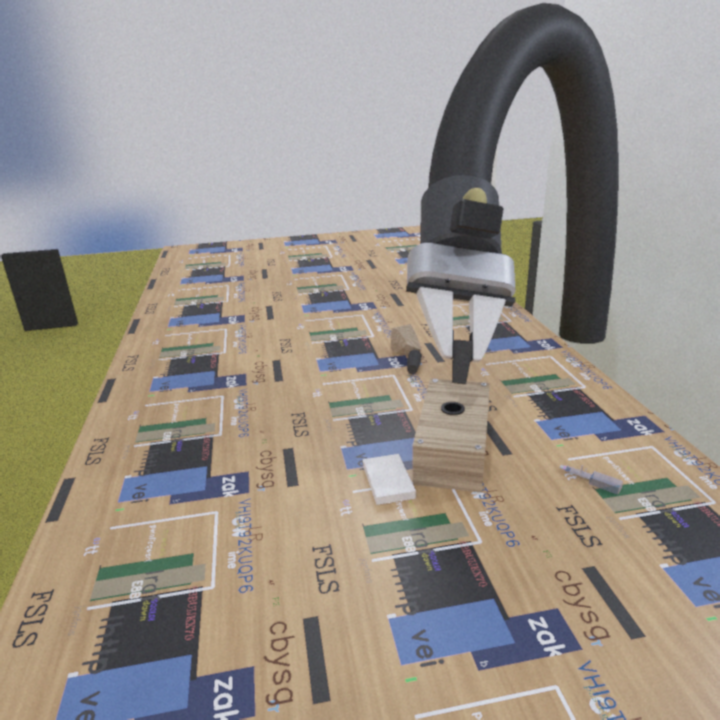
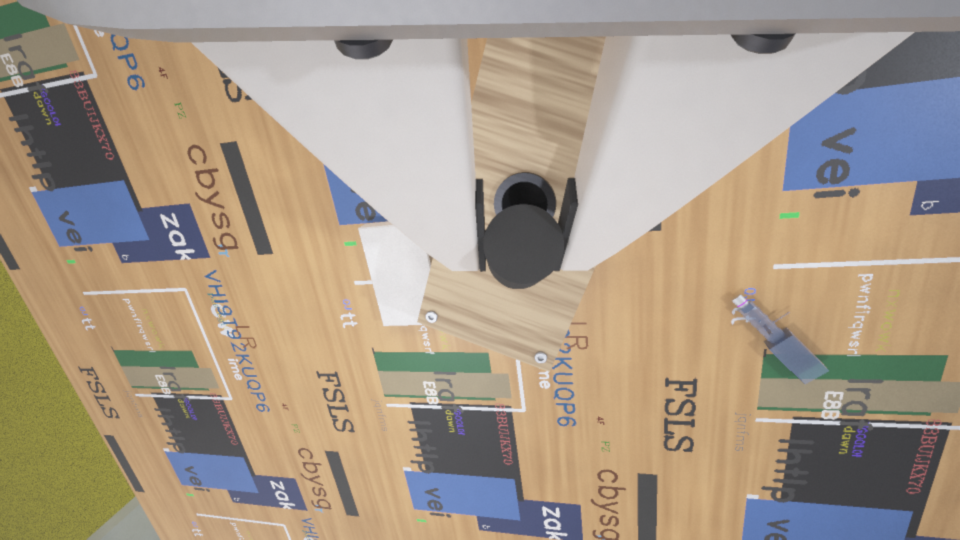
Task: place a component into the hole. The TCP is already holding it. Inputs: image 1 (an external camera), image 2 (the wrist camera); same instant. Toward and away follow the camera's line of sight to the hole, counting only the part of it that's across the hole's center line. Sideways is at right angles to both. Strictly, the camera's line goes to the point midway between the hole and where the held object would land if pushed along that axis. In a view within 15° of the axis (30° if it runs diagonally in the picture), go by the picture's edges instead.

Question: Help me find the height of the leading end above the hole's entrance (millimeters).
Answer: 29.9 mm
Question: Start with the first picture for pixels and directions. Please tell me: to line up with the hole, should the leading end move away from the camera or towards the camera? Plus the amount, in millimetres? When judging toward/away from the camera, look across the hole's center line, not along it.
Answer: away, 10.3 mm
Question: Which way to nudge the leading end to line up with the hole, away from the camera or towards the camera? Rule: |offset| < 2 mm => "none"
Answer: away
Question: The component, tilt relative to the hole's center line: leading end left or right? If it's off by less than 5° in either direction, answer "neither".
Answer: neither
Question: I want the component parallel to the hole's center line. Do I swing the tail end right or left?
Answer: left
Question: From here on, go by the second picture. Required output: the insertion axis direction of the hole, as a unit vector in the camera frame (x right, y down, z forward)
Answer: [0.22, -0.38, 0.90]
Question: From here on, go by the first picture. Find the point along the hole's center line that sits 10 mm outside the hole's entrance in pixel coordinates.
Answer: (453, 397)
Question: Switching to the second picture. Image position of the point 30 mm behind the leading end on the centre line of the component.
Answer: (521, 249)
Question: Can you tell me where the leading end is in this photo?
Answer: (515, 267)
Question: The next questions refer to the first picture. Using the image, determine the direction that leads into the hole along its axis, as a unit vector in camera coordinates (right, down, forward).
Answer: [0.04, 0.90, 0.44]
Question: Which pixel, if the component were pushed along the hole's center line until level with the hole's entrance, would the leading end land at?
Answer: (457, 413)
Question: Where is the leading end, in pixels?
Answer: (459, 383)
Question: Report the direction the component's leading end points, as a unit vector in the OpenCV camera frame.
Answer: [-0.12, 0.99, -0.07]
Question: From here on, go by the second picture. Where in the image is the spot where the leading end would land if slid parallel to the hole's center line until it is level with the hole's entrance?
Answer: (529, 236)
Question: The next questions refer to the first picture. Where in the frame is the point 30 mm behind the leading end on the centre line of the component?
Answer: (462, 348)
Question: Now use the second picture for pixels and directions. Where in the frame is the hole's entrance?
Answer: (524, 204)
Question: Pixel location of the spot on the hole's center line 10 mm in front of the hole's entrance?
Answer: (519, 212)
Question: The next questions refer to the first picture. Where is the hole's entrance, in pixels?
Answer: (452, 407)
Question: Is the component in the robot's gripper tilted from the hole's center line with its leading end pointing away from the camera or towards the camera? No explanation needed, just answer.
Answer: towards
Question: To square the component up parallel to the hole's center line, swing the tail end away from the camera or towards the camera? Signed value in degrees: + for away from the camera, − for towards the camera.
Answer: -31
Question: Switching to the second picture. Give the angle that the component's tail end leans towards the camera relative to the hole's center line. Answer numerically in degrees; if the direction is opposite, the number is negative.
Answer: 31
